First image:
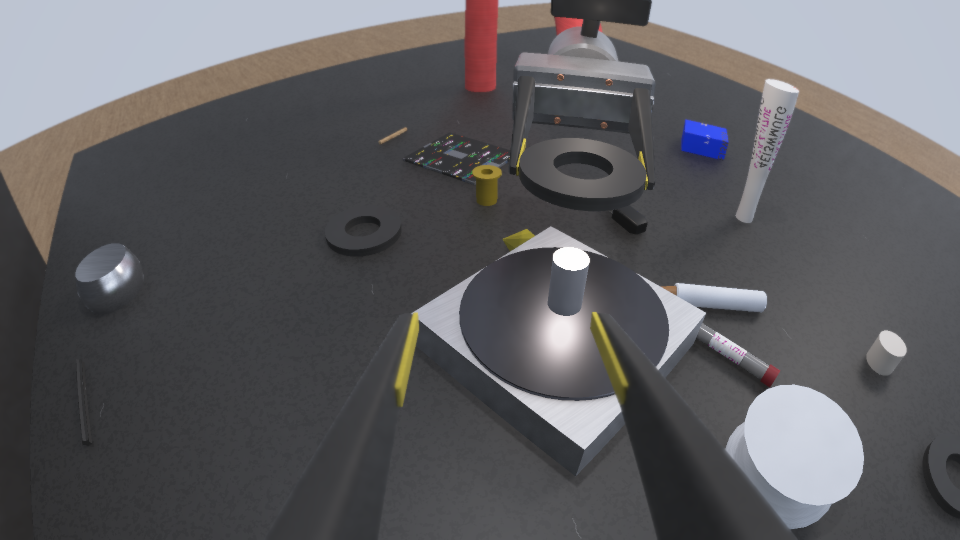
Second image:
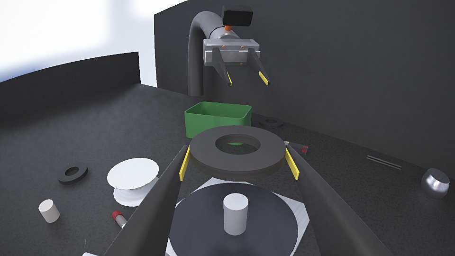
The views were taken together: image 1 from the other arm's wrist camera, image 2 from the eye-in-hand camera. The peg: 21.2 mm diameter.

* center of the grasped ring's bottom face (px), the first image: (581, 177)
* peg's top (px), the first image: (571, 258)
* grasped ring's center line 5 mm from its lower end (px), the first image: (582, 168)
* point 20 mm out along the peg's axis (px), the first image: (575, 229)
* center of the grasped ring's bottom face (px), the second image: (237, 152)
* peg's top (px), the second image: (235, 201)
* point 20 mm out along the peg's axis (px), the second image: (236, 183)
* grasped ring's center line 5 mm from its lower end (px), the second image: (237, 146)
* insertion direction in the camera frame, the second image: [0.00, 0.92, 0.38]
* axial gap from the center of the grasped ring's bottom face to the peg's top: 50.5 mm
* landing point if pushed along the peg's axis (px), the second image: (235, 204)
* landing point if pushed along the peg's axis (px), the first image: (571, 254)
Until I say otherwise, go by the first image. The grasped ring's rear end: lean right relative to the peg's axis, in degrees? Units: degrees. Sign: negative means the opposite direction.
0
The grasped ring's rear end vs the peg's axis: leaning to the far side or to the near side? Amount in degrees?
0°
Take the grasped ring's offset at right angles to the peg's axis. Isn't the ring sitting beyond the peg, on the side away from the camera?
Yes
